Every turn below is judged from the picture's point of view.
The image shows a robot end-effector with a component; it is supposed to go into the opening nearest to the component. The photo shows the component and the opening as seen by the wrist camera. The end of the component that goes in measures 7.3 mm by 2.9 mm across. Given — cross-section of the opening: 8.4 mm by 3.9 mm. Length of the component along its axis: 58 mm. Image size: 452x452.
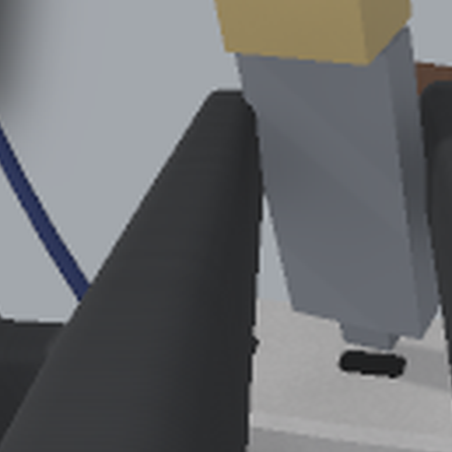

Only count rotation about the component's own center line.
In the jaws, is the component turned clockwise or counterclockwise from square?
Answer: Clockwise
